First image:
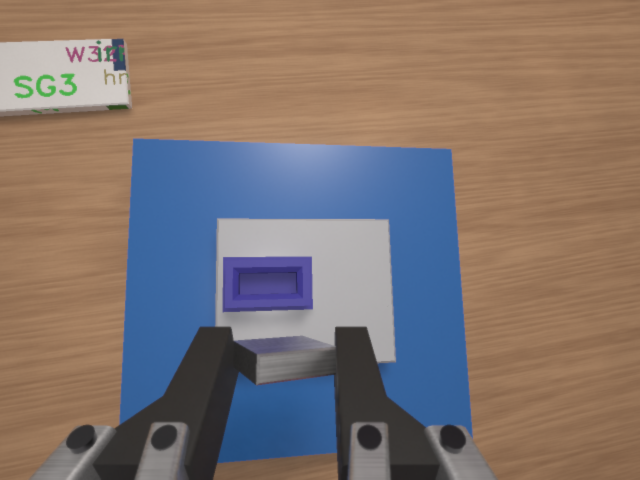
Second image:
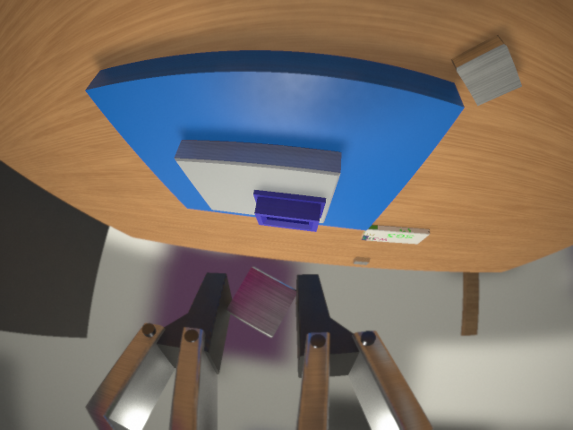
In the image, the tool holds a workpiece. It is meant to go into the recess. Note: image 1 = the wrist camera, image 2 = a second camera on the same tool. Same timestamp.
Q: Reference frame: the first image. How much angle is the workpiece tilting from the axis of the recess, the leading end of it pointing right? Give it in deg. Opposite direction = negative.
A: -21
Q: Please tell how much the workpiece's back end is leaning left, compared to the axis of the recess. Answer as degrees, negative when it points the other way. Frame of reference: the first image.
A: -21
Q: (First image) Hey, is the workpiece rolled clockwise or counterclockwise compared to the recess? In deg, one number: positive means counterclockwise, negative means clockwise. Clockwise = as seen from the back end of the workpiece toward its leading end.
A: -1
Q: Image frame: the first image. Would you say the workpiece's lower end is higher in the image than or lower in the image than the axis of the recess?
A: lower
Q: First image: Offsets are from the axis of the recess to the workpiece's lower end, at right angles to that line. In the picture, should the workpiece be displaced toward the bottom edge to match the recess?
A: No
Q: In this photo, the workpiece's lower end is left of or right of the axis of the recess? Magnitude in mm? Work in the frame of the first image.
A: 0.6 mm right
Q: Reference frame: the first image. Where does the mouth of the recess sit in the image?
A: (268, 283)
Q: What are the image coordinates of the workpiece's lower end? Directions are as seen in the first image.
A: (268, 349)
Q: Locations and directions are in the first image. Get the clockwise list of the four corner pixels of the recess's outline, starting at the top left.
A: (238, 272), (297, 271), (297, 293), (238, 294)
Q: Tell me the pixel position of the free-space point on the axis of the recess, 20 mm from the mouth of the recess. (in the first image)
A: (267, 282)
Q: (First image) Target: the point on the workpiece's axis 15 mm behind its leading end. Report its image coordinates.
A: (289, 360)
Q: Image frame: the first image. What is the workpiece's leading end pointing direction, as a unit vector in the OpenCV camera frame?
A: [-0.48, 0.09, 0.87]
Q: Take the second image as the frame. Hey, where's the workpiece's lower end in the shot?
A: (275, 279)
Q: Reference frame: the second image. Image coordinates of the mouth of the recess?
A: (287, 223)
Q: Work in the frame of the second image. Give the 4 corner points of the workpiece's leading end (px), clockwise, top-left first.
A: (253, 266), (297, 290), (296, 291), (255, 269)
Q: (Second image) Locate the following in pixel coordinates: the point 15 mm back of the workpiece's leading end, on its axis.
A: (256, 311)
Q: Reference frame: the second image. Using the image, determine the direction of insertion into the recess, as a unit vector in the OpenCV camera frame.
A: [0.14, -0.93, 0.35]
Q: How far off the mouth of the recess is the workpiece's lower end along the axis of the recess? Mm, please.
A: 30.8 mm
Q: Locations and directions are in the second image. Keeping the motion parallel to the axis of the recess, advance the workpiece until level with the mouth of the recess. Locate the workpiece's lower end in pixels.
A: (285, 208)
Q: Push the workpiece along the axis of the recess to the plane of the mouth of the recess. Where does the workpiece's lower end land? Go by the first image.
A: (268, 335)
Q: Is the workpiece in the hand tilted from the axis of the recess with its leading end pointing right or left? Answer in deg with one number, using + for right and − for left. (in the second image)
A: 21
